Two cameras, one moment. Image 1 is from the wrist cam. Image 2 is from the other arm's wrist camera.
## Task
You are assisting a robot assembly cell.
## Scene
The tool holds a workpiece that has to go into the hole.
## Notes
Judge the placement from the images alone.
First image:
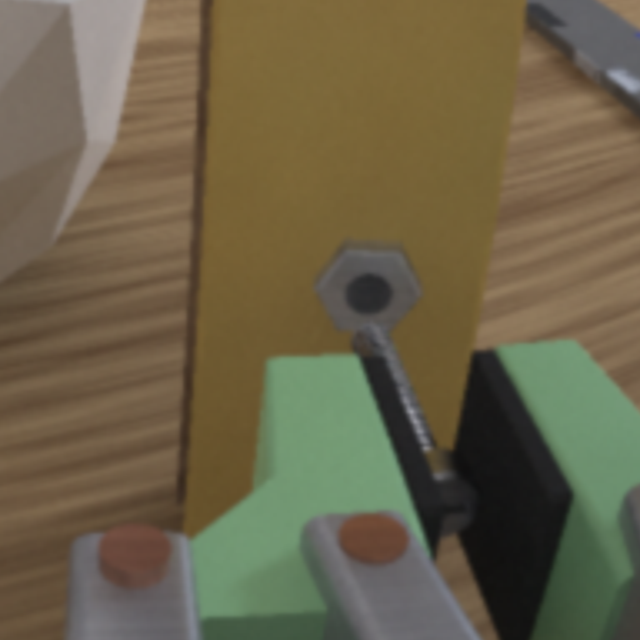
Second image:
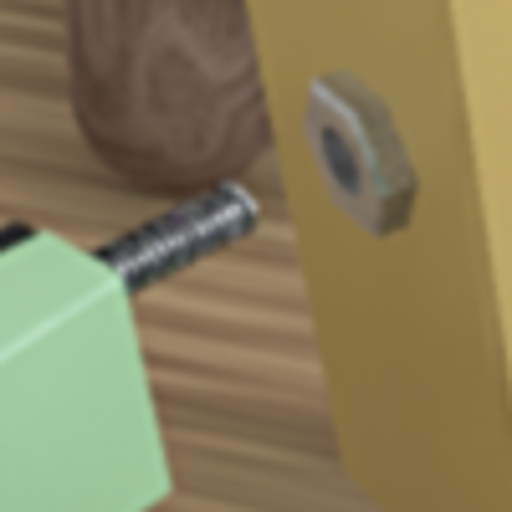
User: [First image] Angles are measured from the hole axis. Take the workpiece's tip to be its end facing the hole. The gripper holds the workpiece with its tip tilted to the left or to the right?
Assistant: The tip is tilted to the left.
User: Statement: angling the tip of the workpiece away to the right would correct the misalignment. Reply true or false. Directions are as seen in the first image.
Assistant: true
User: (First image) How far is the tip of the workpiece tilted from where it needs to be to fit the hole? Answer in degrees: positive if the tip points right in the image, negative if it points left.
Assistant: -11°
